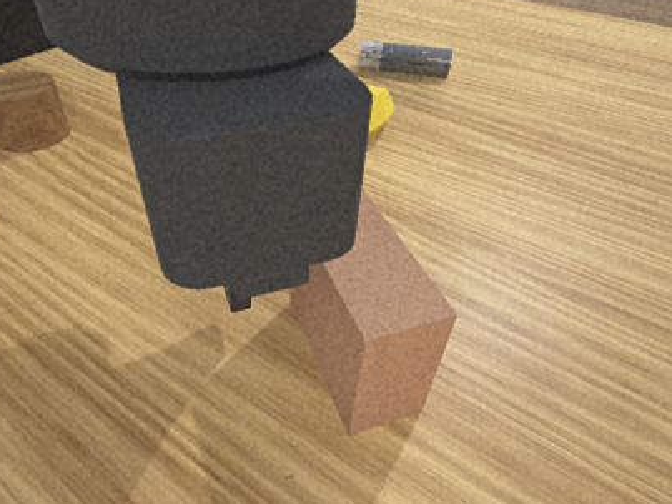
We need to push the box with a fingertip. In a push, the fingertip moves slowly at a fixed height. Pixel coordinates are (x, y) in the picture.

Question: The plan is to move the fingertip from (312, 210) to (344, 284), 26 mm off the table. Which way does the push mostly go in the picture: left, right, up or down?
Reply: down

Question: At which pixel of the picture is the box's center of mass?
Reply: (356, 307)

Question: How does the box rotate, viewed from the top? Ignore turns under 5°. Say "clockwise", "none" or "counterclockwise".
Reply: none
